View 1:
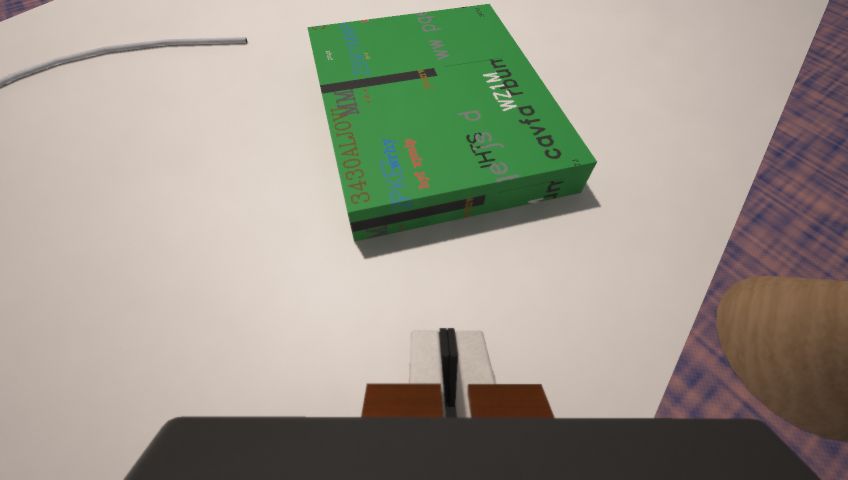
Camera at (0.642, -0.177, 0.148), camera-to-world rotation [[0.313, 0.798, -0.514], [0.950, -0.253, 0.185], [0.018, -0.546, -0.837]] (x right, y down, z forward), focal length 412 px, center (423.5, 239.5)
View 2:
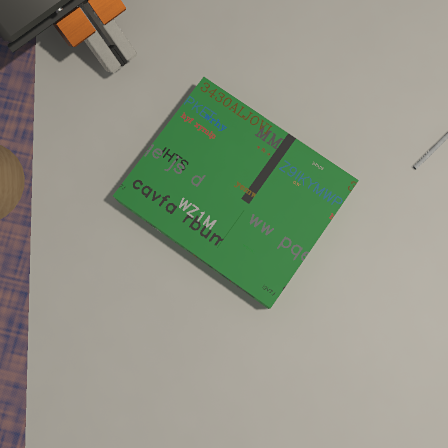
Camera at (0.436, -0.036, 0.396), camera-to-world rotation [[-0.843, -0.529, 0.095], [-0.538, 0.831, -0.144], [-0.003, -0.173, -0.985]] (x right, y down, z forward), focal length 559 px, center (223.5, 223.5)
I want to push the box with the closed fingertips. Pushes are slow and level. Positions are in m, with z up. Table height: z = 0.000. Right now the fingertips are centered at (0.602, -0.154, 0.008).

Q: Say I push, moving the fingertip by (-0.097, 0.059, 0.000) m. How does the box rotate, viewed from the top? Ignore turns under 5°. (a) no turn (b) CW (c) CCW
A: c

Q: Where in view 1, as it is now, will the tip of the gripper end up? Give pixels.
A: (491, 130)

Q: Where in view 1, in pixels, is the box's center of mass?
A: (432, 103)
